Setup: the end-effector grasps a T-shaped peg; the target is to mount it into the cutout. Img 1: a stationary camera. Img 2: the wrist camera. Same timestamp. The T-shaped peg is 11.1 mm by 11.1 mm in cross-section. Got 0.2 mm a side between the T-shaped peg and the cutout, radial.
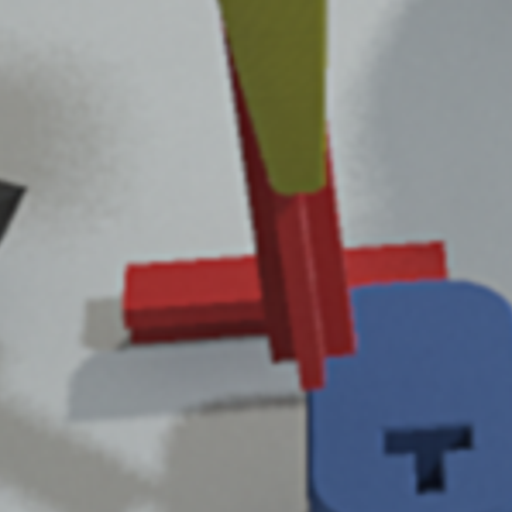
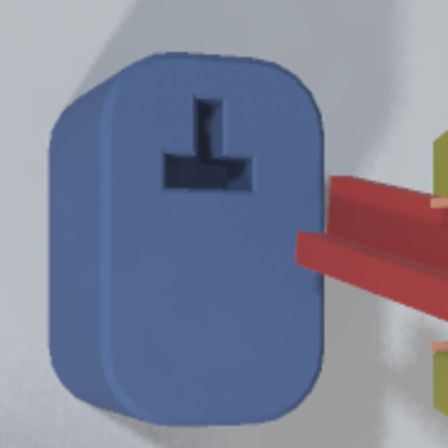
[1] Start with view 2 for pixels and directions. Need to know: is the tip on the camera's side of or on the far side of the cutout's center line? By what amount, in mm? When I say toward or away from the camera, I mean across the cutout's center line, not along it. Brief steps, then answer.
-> View 2: tip at (339, 220), cutout at (210, 143)
View 1: tip at (313, 366), cutout at (427, 458)
Let g be the gap along the axis, d the offset away from view 2's camera, and s the offset downward in view 2
s ≈ 13.0 mm
In view 2 it looks 11.8 mm out along the axis: 0.31 g + 0.94 d - 0.11 s = 11.8
In view 1 it looks 12.7 mm out along the axis: 0.71 g - 0.18 d + 0.68 s = 12.7
Solving: g = 8.3 mm, d = 11.3 mm
=> 11.3 mm to the far side
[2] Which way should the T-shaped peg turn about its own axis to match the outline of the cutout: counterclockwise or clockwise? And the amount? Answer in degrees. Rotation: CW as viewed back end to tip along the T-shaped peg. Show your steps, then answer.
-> Across its tip, its midline runs from (335, 263) to (342, 175)
Matched to the cutout, that would run from (335, 263) to (342, 175)
So it's rolled about 0°
=> 0 degrees
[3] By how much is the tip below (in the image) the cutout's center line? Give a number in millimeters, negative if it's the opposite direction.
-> 13.0
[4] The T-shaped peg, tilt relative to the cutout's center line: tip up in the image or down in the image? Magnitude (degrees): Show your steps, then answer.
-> Tip at (339, 220)
20 mm back along its center line: (412, 241)
If it were straight, that would be at (406, 210)
The difference has a component of 32.3 px down in the image
At about 8.85 px/mm, that's 32.3 / 8.85 = 3.6 mm
Its back end leans asin(3.6 / 20) = 10° that way, so its tip points up in the image
=> 10 degrees up
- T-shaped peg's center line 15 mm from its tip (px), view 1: (299, 266)
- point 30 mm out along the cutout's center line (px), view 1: (417, 280)
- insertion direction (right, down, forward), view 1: [0.03, 0.85, 0.53]
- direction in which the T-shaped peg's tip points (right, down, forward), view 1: [0.09, 0.92, 0.37]
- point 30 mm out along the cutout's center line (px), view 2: (293, 114)
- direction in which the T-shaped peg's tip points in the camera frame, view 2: [-0.46, -0.18, 0.87]
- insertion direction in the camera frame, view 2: [-0.42, 0.00, 0.91]
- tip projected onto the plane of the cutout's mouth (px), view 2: (315, 223)
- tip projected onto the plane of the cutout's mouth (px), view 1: (317, 412)
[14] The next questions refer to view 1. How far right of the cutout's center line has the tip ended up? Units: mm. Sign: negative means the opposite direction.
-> -13.9
